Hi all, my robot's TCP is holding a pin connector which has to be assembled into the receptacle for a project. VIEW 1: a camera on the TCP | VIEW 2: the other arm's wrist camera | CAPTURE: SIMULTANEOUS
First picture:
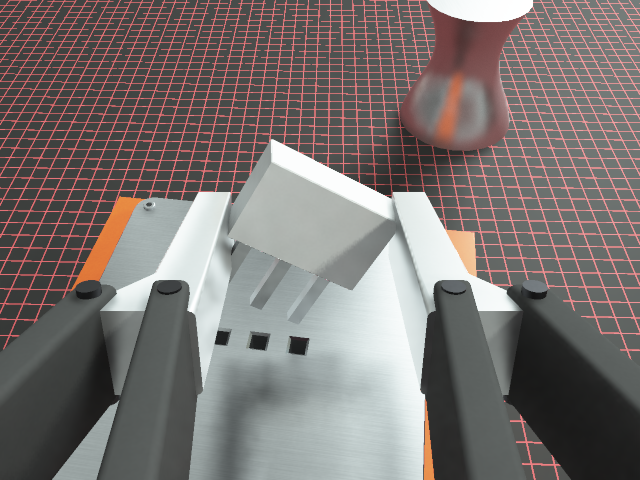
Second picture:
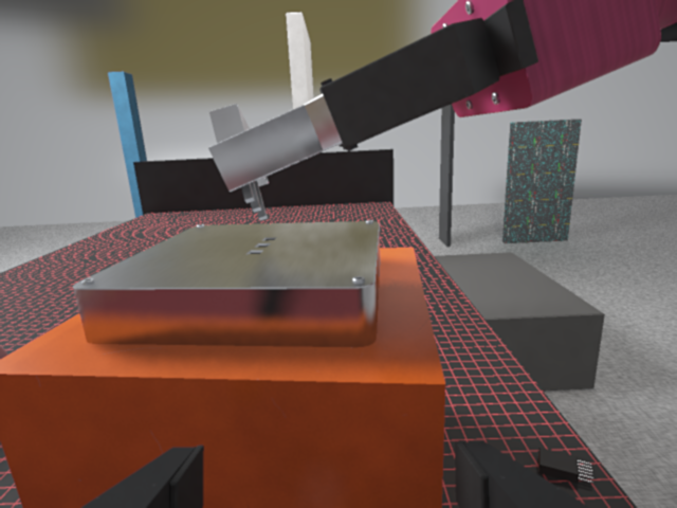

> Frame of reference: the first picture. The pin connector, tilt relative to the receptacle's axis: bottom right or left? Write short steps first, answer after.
Bottom at (255, 303)
30 mm back along its center line: (308, 223)
If it were straight, that would be at (247, 229)
The difference has a component of 62.8 px right
At about 3.94 px/mm, that's 62.8 / 3.94 = 15.9 mm
Its upper end leans asin(15.9 / 30) = 32° that way, so its bottom points left
Answer: left

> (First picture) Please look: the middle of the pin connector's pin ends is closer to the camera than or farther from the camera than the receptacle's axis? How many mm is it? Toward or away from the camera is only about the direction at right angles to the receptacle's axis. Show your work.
The first picture: bottom at (255, 303), receptacle at (258, 341)
The second picture: bottom at (256, 209), receptacle at (262, 245)
Let g be the gap along the axis, d the offset away from the first picture's camera, and s the offset to the right in the first picture
s ≈ 0.4 mm
In the first picture it looks 10.4 mm out along the axis: 0.57 g + 0.83 d = 10.4
In the second picture it looks 16.6 mm out along the axis: 0.97 g + 0.01 d + 0.24 s = 16.6
Solving: g = 17.0 mm, d = 0.9 mm
Answer: farther, 0.9 mm

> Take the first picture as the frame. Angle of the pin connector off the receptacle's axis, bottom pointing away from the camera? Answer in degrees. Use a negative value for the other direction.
-11

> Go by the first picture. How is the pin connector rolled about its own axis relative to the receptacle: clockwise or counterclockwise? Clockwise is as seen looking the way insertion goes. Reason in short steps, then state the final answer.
Across its bottom, its midline runs from (210, 285) to (298, 320)
Matched to the receptacle, that would run from (211, 281) to (298, 325)
So it's rolled about 8° counterclockwise
Answer: counterclockwise
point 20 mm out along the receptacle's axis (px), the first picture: (253, 300)
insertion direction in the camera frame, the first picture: [0.00, 0.69, 0.73]
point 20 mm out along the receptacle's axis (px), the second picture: (258, 203)
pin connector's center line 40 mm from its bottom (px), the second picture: (237, 136)
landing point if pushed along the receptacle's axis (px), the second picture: (260, 245)
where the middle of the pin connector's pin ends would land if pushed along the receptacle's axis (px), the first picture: (259, 338)

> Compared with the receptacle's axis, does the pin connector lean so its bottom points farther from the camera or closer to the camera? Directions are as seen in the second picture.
closer

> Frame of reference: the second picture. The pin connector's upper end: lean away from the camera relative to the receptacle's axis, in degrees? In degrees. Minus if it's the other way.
33

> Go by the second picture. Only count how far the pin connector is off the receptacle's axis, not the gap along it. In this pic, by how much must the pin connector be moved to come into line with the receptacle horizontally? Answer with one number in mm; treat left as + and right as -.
-1.0 mm

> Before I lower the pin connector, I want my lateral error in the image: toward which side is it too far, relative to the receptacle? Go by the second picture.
The left.
